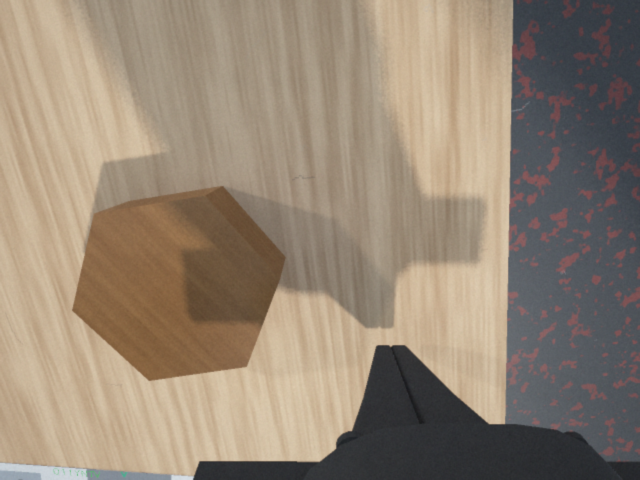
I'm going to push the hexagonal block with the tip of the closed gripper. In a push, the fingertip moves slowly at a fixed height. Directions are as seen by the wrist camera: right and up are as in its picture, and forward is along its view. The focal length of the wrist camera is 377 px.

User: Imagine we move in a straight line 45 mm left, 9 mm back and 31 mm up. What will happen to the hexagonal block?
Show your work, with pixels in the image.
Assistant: The push goes from [390, 349] to [236, 248].
In the image, it goes mostly left.
The center of mass is at [186, 281].
The push's line passes above the center of mass.
Pushing left, above the center of mass, turns it counterclockwise.
Answer: It slides, and turns counterclockwise by about 25° (seen from above).

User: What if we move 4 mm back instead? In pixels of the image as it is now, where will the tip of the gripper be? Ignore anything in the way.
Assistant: [391, 353]
